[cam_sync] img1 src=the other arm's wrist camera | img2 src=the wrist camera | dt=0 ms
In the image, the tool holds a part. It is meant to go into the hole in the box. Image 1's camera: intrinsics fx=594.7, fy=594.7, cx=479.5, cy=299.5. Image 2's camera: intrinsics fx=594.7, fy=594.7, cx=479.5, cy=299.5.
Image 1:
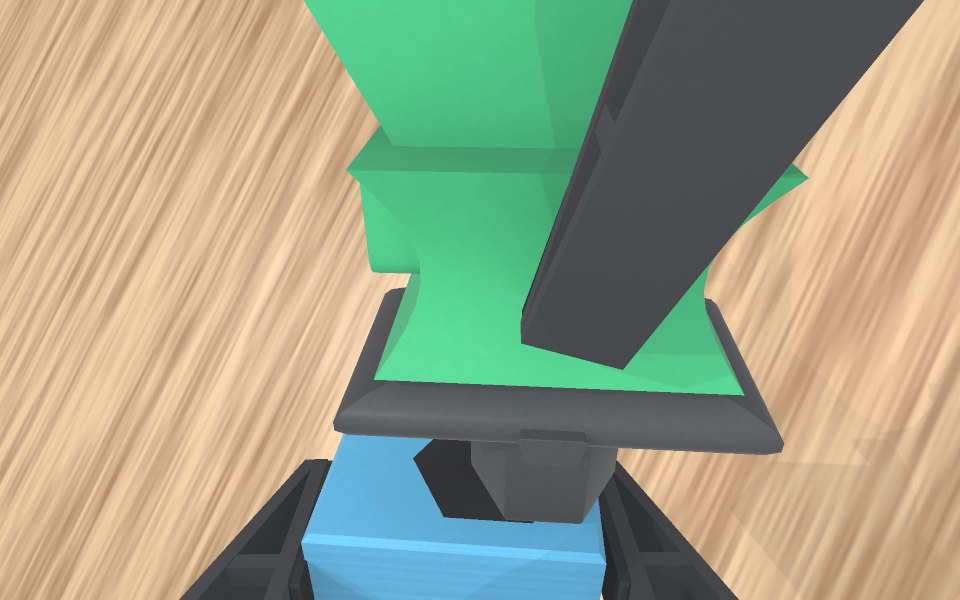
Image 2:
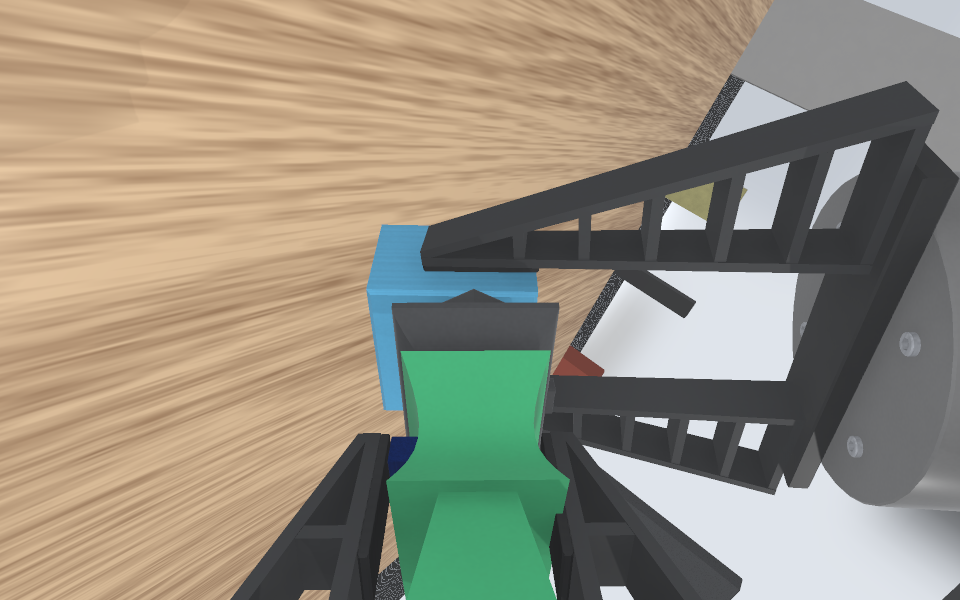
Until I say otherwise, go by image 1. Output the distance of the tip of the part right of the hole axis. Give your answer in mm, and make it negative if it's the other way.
8.1
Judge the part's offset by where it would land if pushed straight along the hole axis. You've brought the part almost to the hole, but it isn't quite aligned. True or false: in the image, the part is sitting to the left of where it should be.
False
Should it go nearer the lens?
No
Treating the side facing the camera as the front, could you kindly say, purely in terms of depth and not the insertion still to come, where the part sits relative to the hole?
In front of it
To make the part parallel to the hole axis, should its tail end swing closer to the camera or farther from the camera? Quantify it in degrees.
Farther, 2°
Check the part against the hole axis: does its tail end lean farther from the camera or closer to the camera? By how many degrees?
Closer, 2°
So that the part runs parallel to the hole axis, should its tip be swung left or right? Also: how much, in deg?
Left, 1°
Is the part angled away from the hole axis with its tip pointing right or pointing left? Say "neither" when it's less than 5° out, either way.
neither
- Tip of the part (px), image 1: (542, 472)
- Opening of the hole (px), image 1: (492, 463)
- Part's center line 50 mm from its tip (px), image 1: (562, 172)
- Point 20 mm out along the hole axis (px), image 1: (495, 364)
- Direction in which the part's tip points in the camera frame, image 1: [0.01, 0.85, 0.53]
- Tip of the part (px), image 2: (473, 323)
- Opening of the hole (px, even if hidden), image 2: (465, 345)
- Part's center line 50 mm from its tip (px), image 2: (476, 522)
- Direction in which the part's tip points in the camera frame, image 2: [-0.02, -0.67, 0.75]
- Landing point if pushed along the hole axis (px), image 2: (473, 321)
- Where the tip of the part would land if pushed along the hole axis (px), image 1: (541, 474)
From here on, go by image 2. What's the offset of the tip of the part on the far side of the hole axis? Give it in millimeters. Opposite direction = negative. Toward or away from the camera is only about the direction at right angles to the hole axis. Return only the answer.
-8.1
